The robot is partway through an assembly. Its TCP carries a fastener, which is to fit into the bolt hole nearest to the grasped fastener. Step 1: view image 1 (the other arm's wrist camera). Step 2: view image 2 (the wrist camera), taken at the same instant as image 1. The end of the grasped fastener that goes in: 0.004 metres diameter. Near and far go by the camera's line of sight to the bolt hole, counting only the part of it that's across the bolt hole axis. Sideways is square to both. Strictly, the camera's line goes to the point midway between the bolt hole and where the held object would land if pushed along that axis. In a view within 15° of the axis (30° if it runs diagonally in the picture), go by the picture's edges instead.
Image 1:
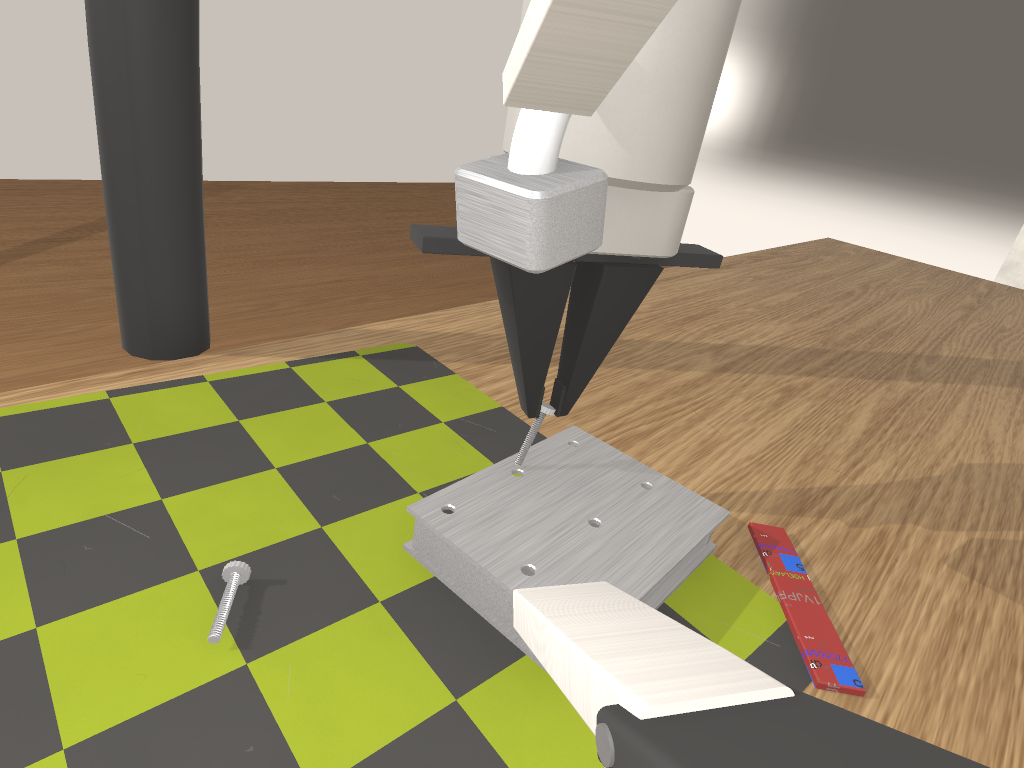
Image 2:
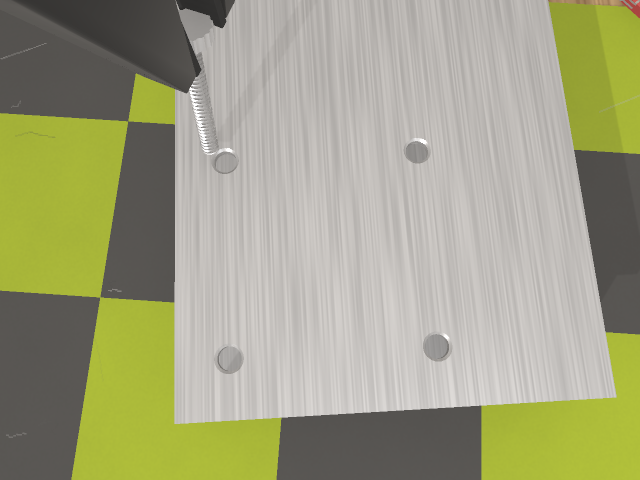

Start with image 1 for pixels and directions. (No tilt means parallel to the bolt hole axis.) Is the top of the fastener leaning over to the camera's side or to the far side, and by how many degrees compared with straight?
To the far side, 16 degrees.

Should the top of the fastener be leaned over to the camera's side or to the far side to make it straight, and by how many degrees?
To the camera's side, 16 degrees.

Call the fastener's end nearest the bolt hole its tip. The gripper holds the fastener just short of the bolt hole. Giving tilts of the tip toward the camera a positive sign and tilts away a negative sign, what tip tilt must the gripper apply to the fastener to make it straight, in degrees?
-16°

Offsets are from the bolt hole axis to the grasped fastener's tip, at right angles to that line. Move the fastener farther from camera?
No

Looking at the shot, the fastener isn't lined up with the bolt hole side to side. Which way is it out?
Left

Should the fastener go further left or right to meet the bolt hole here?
right

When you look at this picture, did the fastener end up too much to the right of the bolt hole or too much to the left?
left

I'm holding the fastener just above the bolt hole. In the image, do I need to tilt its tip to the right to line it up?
Yes

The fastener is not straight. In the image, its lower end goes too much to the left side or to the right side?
left

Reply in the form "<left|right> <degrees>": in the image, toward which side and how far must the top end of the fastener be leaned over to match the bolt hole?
left 14
